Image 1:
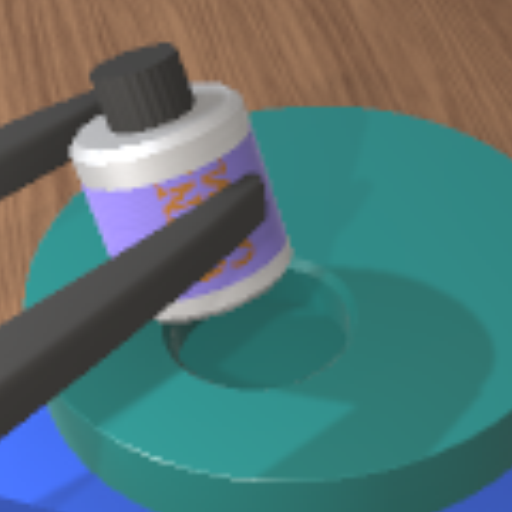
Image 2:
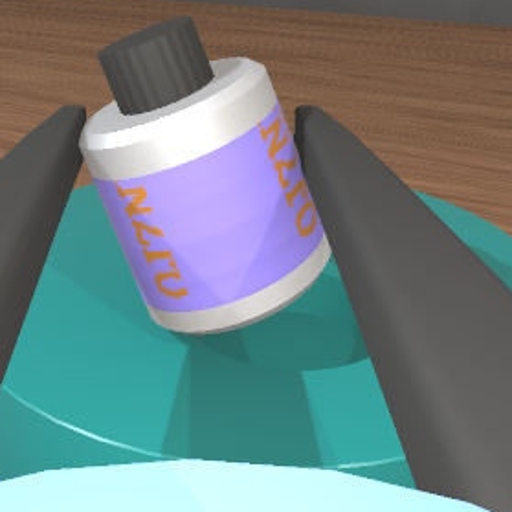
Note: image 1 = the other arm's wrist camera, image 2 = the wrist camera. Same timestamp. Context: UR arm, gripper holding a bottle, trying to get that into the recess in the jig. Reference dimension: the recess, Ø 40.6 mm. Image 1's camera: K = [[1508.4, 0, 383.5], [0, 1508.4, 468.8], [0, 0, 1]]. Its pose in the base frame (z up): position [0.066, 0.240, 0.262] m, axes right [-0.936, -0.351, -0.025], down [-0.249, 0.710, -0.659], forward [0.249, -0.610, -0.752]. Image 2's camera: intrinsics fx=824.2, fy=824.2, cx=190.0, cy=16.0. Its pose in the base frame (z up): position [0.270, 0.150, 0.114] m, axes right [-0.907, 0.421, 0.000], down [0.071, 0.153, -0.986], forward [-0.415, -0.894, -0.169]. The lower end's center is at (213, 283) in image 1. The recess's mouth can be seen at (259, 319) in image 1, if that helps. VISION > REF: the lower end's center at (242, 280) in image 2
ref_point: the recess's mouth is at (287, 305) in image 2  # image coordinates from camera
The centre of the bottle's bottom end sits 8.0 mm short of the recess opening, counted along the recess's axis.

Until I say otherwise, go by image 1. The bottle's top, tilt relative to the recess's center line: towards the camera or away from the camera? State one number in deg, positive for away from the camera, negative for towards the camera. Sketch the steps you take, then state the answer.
If it were straight, the bottle would be seen about 49° from end-on
It's seen about 68° from end-on
Its top leans 68 - 49 = 19° away from the camera, so its lower end points towards the camera
So: 19
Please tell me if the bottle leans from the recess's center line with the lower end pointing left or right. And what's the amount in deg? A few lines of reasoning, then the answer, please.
Lower end at (213, 283)
50 mm back along its center line: (136, 71)
If it were straight, that would be at (185, 95)
The difference has a component of 47.5 px left
At about 4.95 px/mm, that's 47.5 / 4.95 = 9.6 mm
Its top leans asin(9.6 / 50) = 11° that way, so its lower end points right
So: 11 degrees right
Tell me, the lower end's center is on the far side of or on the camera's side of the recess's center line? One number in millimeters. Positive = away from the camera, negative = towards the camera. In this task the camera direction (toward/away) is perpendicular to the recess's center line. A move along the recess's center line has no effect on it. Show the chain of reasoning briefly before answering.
Image 1: lower end at (213, 283), recess at (259, 319)
Image 2: lower end at (242, 280), recess at (287, 305)
Let g be the gap along the axis, d the offset away from image 1's camera, and s the offset to the right in image 1
s ≈ -9.3 mm
In image 1 it looks 9.1 mm out along the axis: 0.73 g + 0.68 d + 0.01 s = 9.1
In image 2 it looks -8.7 mm across the axis (right is positive): -0.88 d + 0.48 s = -8.7
Solving: g = 8.1 mm, d = 4.8 mm
So: 4.8
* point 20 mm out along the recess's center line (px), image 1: (251, 252)
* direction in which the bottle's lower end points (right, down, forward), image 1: [0.26, 0.82, 0.51]
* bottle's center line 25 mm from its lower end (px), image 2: (196, 166)
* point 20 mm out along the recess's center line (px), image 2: (289, 212)
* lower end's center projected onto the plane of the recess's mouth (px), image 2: (242, 318)
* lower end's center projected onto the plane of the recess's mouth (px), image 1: (217, 310)
